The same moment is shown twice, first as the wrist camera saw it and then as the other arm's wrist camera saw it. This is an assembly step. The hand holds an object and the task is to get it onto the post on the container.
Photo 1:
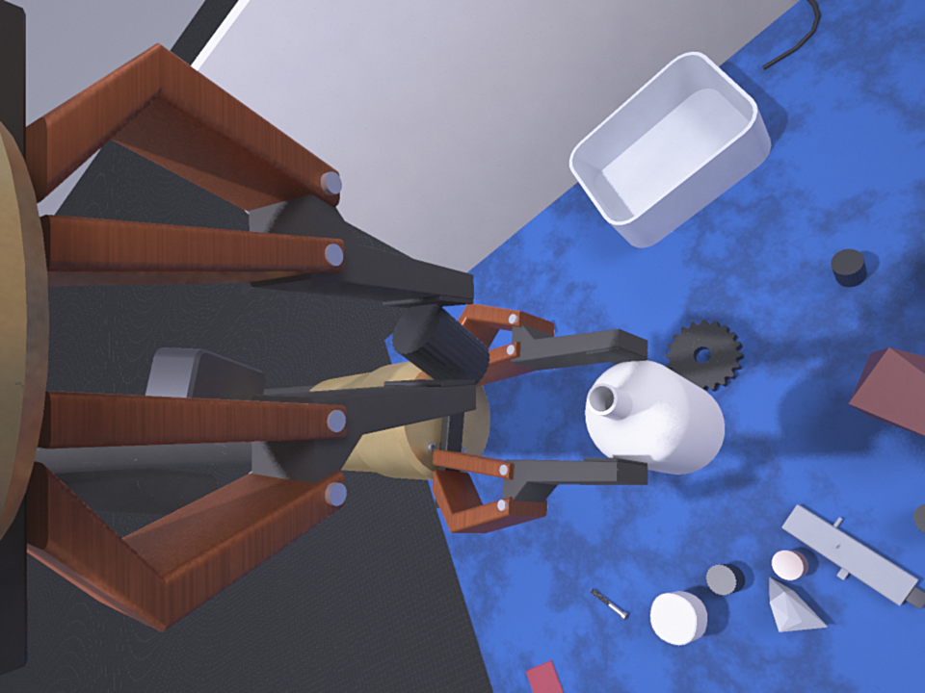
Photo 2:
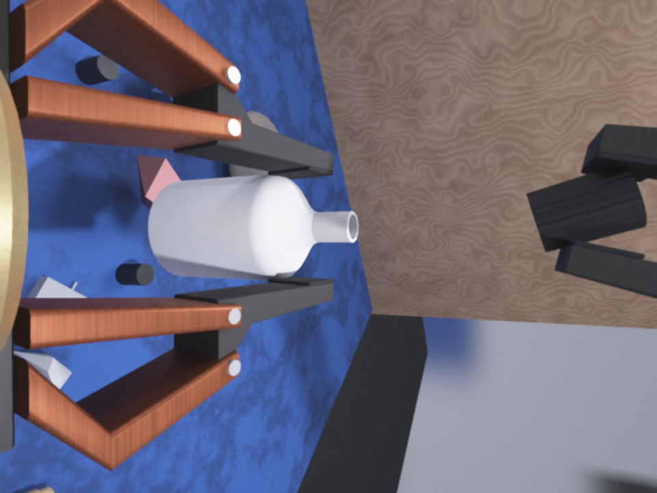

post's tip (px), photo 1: (601, 398)
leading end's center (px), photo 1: (466, 367)
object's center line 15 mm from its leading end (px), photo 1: (435, 342)
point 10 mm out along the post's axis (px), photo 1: (589, 394)
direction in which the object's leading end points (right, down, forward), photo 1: [0.59, 0.50, 0.63]
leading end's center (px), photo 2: (535, 222)
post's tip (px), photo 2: (353, 226)
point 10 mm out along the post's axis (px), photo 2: (377, 226)
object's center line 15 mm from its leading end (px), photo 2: (594, 206)
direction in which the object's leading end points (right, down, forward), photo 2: [-0.86, 0.28, 0.43]
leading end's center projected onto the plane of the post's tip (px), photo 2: (337, 225)
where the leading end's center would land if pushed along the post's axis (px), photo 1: (563, 400)

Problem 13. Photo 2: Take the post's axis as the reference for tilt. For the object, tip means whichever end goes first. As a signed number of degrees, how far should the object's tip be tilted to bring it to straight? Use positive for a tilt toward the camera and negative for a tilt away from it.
+2°

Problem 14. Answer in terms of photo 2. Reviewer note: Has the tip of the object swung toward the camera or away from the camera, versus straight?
The tip has swung 2° away from the camera.

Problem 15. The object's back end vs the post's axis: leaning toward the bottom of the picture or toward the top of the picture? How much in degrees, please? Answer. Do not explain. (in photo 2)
17° up

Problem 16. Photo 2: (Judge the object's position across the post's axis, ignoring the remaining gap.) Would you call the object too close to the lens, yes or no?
Yes

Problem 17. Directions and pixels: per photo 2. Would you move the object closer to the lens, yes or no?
No
